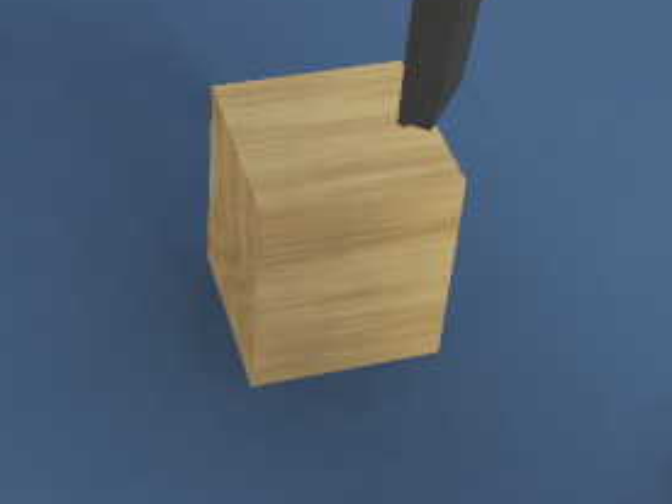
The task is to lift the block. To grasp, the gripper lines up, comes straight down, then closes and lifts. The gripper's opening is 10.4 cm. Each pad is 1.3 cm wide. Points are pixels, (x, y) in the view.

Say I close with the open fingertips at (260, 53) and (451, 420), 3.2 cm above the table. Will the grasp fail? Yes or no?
No
